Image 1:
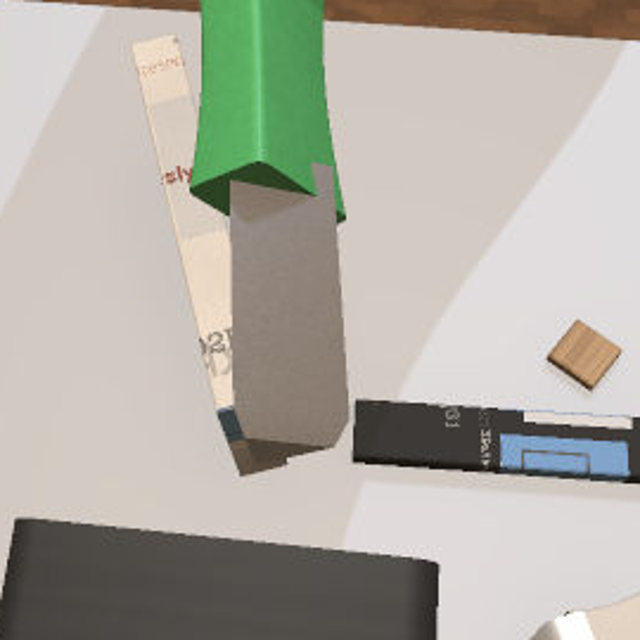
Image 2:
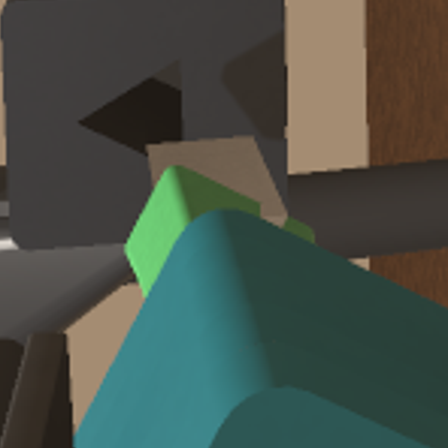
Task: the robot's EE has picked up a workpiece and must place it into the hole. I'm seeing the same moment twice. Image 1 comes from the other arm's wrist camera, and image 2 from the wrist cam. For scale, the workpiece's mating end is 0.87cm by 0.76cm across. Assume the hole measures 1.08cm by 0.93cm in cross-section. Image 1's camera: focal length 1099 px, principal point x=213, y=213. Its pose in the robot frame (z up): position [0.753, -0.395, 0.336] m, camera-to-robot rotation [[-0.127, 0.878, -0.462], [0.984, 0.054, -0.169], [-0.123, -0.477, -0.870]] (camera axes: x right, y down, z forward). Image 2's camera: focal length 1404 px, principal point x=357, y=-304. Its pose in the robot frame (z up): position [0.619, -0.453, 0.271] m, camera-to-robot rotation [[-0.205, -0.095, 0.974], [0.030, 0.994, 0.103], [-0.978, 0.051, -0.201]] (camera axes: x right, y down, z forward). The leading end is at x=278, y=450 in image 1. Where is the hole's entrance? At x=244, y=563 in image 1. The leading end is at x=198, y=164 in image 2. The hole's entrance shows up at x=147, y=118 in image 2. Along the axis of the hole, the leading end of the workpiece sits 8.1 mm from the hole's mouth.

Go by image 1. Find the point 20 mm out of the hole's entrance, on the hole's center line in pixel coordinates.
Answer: x=274, y=265

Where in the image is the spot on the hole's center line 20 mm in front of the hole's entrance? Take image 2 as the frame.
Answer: x=139, y=223

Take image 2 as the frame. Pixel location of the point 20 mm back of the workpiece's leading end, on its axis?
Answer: x=222, y=246

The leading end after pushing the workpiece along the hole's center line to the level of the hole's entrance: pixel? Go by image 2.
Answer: x=197, y=125

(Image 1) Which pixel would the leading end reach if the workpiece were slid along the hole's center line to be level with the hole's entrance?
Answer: x=266, y=572

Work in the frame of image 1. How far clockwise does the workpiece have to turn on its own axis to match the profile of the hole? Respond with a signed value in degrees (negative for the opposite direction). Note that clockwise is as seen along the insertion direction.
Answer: -30.6

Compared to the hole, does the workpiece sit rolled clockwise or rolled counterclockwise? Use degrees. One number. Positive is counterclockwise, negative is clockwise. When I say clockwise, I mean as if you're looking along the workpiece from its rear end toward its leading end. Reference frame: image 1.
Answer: -30.6

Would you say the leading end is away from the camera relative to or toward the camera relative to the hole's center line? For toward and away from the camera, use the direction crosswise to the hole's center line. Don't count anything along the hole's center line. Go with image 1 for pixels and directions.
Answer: Away

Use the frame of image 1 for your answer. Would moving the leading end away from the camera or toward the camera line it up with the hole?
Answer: Toward

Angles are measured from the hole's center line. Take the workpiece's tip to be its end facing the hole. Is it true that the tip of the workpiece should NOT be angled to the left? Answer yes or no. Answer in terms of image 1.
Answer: no

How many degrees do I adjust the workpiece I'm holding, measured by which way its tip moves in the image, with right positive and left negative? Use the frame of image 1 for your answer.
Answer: -7.2°

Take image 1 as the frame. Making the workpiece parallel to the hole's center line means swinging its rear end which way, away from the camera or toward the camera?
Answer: Toward
